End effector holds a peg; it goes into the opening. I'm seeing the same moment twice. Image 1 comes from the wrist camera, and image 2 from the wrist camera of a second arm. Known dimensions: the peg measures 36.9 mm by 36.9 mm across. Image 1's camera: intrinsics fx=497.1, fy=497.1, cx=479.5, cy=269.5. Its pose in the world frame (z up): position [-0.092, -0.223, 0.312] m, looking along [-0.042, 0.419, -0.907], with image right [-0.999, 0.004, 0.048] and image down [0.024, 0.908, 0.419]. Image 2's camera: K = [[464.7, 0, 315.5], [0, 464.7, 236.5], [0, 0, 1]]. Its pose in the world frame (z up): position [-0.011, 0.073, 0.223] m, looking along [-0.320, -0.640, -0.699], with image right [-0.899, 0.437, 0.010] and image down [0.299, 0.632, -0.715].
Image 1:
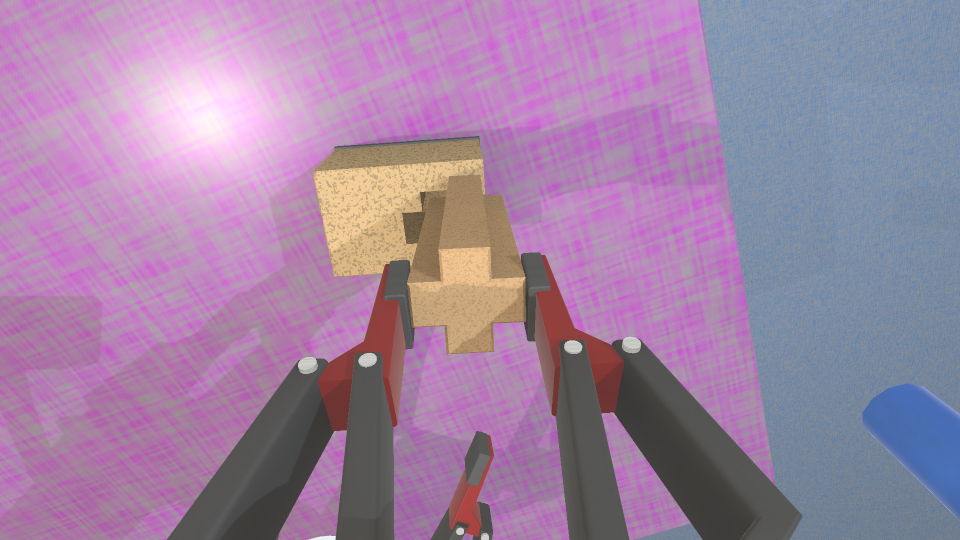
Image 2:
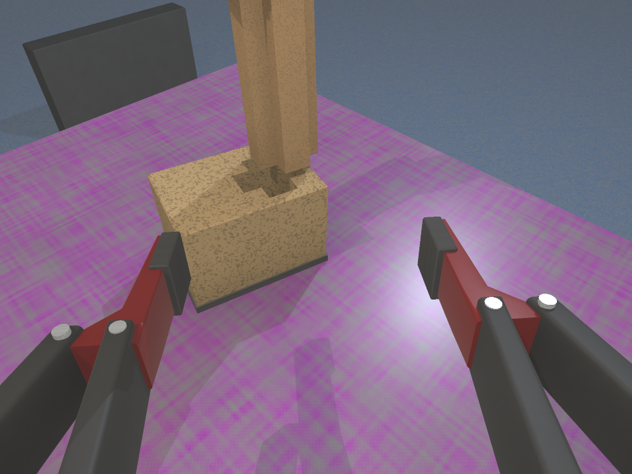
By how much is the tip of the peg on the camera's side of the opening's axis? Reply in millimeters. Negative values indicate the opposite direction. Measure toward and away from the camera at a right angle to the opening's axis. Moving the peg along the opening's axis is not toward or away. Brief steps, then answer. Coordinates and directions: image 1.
Image 1: tip at [466, 210], opening at [440, 226]
Image 2: tip at [284, 155], opening at [269, 174]
Let g be the gap along the axis, d the offset away from image 1's camera, and s the offset to the right in image 1
s ≈ 13.6 mm
In image 1 it looks -9.2 mm out along the axis: 0.34 g + 0.94 d - 0.07 s = -9.2
In image 2 it looks 10.5 mm out along the axis: 0.8 g - 0.57 d + 0.18 s = 10.5
Solving: g = 3.0 mm, d = -9.9 mm
Final answer: 9.9
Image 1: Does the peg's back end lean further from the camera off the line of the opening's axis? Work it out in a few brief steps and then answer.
If it were straight, the peg would be seen about 18° from end-on
It's seen about 15° from end-on
Its back end leans 18 - 15 = 3° nearer to the camera, so its tip points further from the camera
Final answer: no
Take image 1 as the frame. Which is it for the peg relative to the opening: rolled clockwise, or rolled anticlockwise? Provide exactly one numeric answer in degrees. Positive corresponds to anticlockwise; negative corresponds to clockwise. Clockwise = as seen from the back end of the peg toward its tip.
-1
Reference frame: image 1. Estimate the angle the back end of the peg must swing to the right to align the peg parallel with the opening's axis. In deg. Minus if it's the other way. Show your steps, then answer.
Tip at [466, 210]
50 mm back along its center line: [466, 241]
If it were straight, that would be at [469, 246]
The difference has a component of 2.4 px to the left
At about 2.33 px/mm, that's 2.4 / 2.33 = 1.0 mm
Its back end leans asin(1.0 / 50) = 1° that way, so its tip points to the right
Final answer: 1
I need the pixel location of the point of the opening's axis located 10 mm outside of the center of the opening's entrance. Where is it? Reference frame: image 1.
[440, 232]
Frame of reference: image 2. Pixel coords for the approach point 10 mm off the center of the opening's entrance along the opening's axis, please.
[267, 160]
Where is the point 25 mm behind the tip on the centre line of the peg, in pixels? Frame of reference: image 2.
[281, 117]
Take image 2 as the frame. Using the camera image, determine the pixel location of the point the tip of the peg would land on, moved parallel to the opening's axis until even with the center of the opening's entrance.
[284, 159]
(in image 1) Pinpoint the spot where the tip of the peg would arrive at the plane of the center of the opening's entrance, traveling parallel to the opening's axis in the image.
[466, 208]
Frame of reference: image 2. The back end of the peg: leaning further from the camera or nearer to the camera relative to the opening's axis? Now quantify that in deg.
2 degrees further
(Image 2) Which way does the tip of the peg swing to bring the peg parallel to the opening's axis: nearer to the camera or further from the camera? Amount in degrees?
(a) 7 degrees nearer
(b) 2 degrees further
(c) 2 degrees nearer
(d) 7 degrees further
b
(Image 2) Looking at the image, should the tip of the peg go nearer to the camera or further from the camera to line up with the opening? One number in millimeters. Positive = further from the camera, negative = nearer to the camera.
-13.7
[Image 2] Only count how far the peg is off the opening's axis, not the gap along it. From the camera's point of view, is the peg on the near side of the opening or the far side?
The far side.
